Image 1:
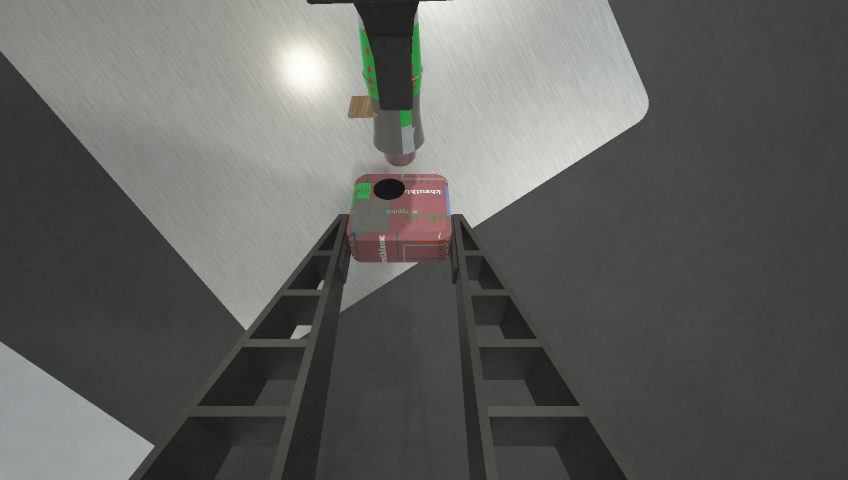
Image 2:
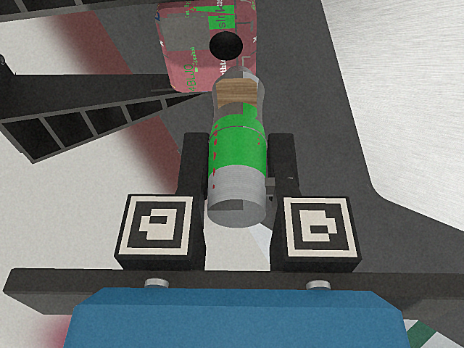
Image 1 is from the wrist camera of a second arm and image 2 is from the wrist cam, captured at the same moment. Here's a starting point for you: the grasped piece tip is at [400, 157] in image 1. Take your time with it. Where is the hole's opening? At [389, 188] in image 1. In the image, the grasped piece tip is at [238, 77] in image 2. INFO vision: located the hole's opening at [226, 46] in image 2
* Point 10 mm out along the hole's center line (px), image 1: [387, 169]
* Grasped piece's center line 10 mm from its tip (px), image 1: [398, 135]
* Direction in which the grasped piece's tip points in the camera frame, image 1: [0.03, 0.63, 0.77]
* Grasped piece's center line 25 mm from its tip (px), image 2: [237, 124]
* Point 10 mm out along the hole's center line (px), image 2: [226, 63]
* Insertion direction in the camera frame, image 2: [-0.02, -0.83, 0.55]
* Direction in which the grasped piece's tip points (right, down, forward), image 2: [0.01, -0.82, 0.58]
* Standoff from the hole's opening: 12.5 mm
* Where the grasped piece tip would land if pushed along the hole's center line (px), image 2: [237, 56]
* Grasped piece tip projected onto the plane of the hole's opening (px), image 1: [401, 181]
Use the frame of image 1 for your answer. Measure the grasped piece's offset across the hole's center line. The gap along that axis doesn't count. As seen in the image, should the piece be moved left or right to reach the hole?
Left
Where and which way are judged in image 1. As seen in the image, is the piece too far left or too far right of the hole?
Too far right
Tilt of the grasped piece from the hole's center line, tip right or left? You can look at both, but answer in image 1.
Right
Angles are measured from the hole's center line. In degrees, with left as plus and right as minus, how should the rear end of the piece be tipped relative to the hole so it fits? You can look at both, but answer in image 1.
-2°
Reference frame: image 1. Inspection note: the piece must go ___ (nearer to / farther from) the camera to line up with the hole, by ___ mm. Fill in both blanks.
Nearer to, 4.0 mm
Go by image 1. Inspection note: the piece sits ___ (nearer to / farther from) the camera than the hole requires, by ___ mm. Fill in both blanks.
Farther from, 4.0 mm
